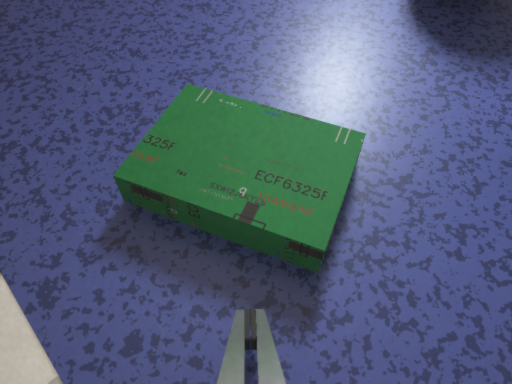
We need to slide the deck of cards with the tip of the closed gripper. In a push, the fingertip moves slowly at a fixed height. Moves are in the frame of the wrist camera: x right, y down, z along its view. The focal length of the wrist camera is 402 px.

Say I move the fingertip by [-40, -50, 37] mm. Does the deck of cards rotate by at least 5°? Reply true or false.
true
